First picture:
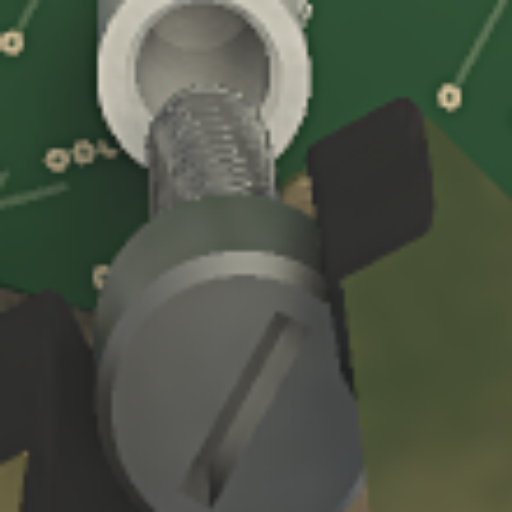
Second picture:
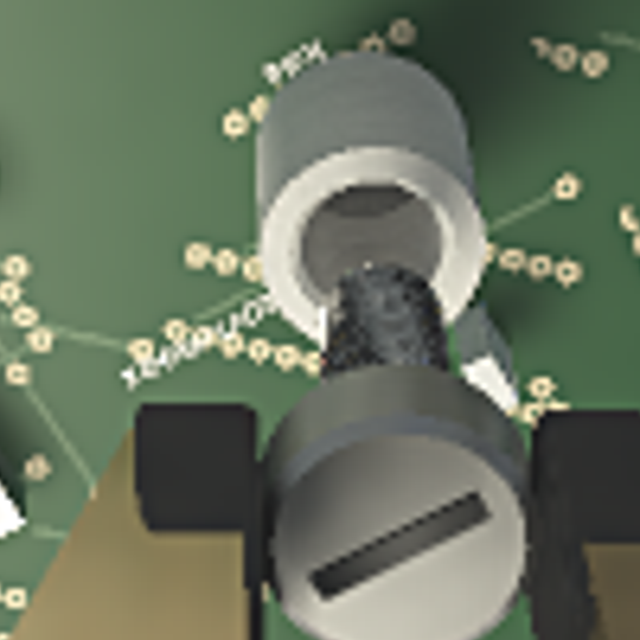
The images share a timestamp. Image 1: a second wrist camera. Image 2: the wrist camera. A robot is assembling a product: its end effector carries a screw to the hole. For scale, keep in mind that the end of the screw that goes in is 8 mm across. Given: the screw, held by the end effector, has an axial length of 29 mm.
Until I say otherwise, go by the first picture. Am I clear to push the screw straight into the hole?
Yes. It's lined up and straight, so slide it straight in.
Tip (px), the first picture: (208, 144)
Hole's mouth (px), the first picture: (203, 76)
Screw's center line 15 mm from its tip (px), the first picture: (224, 267)
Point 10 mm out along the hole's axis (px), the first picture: (208, 144)
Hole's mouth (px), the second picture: (372, 251)
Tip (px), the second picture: (381, 320)
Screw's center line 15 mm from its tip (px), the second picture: (390, 429)
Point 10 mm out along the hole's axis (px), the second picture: (380, 320)
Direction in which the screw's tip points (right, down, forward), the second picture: [0.05, -0.49, 0.87]
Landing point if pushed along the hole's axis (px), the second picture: (373, 252)
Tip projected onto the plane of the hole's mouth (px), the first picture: (202, 76)
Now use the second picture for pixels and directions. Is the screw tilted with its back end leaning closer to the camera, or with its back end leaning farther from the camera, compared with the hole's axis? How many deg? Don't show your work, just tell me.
1° closer
